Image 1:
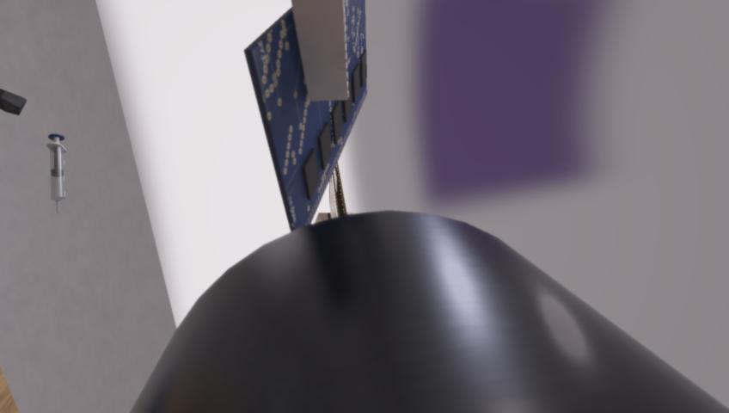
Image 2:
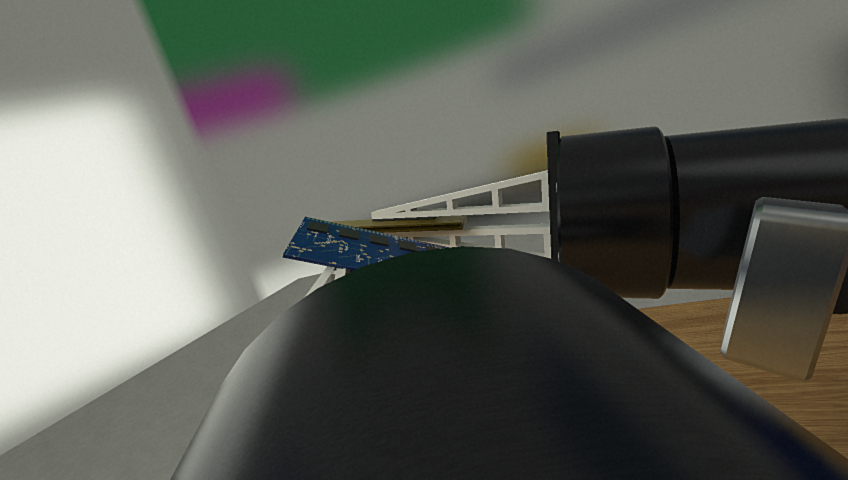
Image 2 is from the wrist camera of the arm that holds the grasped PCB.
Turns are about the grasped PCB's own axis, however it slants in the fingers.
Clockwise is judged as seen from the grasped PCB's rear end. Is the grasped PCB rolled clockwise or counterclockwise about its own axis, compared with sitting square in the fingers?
Clockwise
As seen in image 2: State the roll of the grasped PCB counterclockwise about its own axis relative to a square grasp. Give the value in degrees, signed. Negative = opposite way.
-14
